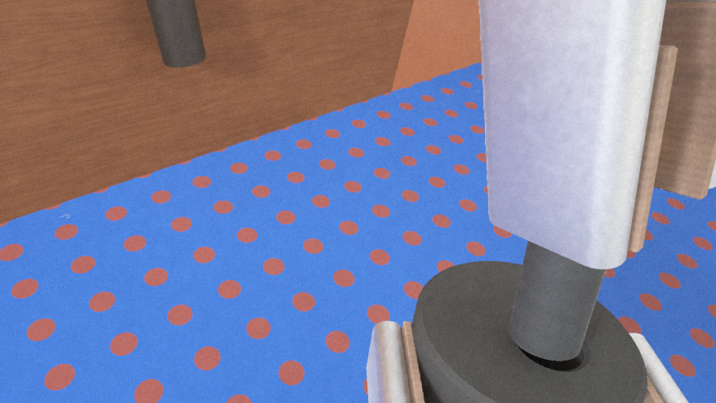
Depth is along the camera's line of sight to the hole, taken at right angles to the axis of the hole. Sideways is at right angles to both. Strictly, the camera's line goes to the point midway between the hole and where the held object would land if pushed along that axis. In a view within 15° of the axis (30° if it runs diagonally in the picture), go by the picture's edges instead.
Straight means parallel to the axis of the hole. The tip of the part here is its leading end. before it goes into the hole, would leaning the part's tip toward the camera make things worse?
yes
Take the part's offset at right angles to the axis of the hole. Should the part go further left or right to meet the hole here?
right
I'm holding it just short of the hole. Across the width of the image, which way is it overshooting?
To the left.
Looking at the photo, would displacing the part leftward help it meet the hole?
No
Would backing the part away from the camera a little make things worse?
No
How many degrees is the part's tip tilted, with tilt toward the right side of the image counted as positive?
8°
